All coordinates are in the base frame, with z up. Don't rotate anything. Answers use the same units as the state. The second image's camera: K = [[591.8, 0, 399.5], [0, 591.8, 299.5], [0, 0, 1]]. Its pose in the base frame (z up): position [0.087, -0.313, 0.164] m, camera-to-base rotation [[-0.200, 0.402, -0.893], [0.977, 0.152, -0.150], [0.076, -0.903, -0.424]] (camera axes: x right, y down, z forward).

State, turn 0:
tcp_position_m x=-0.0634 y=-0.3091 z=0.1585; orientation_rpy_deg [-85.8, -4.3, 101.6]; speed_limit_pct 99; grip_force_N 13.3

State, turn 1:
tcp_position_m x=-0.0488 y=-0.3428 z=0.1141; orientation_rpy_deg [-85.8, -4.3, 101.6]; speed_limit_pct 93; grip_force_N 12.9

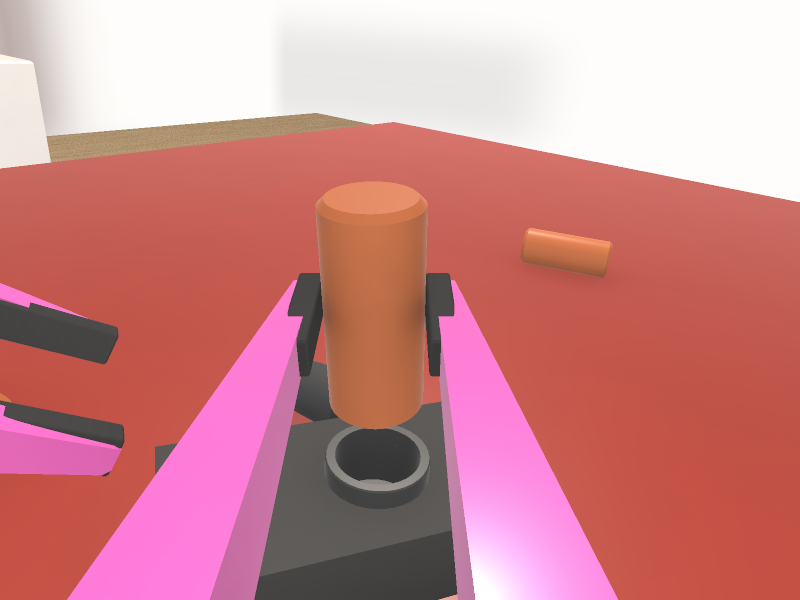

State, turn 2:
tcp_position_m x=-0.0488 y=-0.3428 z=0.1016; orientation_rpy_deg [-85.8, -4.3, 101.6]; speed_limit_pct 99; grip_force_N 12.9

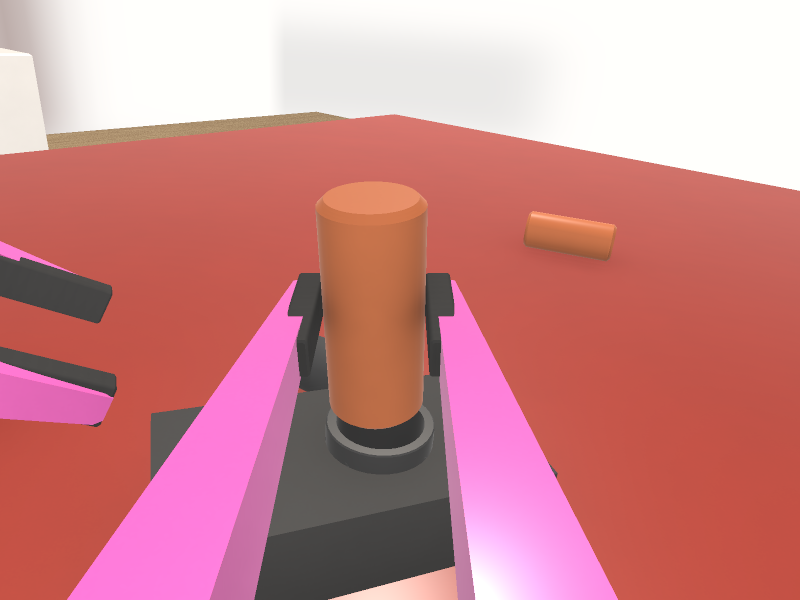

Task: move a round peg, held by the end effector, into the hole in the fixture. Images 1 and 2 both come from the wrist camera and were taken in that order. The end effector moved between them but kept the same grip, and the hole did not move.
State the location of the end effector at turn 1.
x=-0.0488 y=-0.3428 z=0.1141

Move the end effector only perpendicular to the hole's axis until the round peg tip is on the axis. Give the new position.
x=-0.0547 y=-0.3424 z=0.1016

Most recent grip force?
12.9 N

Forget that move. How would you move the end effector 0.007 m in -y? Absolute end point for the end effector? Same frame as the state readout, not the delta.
x=-0.0488 y=-0.3498 z=0.1016
